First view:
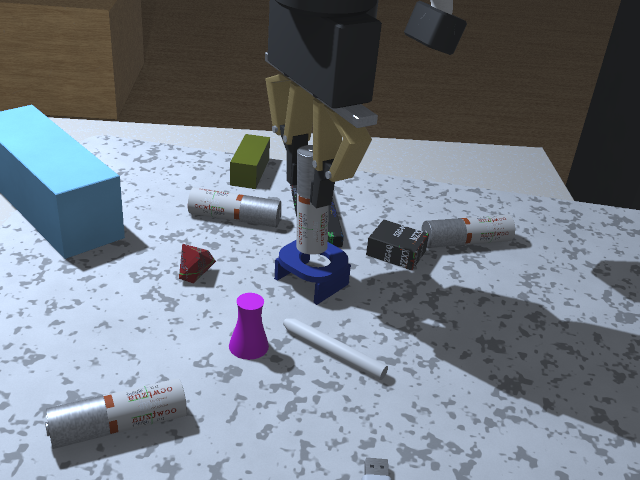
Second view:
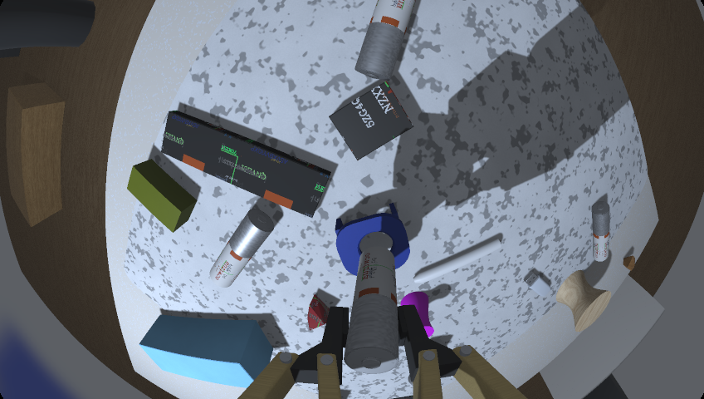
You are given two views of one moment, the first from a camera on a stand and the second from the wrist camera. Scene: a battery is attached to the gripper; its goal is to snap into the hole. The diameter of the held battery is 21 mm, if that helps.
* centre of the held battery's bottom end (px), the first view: (312, 247)
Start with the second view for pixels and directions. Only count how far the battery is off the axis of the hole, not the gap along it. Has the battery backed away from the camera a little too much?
Yes
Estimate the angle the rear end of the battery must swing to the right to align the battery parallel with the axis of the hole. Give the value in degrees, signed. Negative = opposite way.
6.2
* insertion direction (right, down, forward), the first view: [-0.08, 0.83, 0.55]
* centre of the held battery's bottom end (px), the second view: (377, 260)
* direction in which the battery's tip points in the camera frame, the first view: [-0.02, 0.88, 0.48]
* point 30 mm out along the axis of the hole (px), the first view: (319, 220)
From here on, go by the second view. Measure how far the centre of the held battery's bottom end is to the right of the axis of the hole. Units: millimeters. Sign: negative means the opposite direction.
-1.0
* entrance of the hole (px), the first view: (316, 257)
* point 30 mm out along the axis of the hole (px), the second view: (381, 277)
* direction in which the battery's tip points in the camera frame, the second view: [0.11, -0.35, 0.93]
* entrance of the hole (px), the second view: (376, 247)
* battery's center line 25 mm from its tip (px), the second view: (375, 288)
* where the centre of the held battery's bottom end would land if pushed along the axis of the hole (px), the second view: (375, 252)
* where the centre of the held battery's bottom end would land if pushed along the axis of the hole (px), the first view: (311, 258)
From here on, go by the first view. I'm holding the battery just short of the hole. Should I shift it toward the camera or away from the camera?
I should shift it away from the camera.
